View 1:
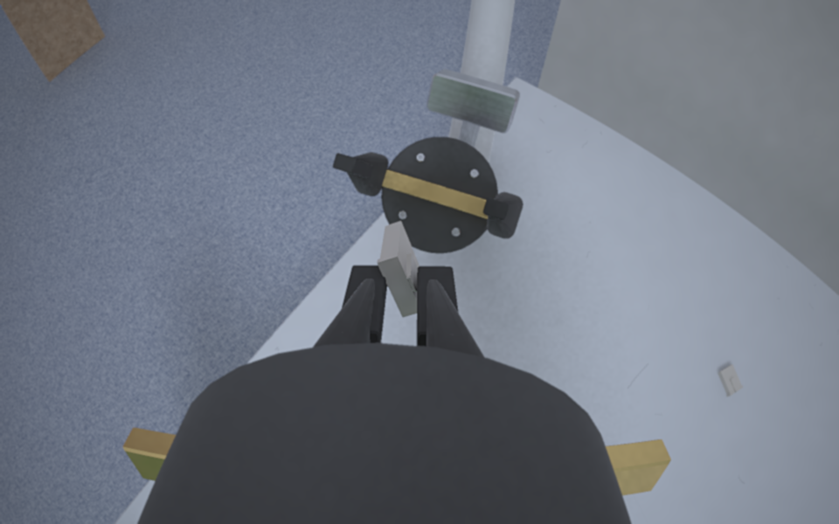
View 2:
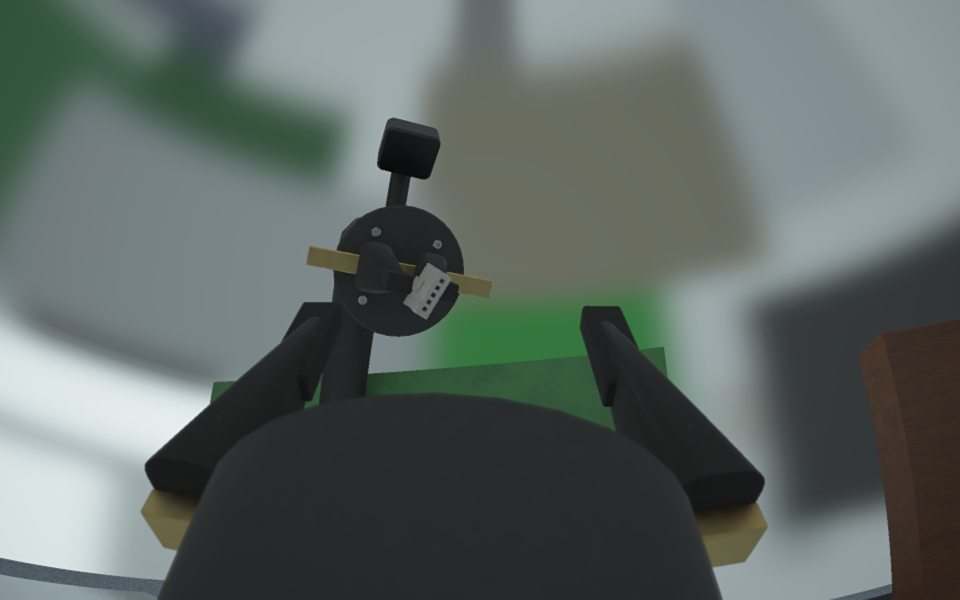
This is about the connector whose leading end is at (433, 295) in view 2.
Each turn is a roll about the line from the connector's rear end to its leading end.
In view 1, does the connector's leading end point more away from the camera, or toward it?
away

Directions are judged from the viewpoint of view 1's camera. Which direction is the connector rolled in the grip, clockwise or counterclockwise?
counterclockwise
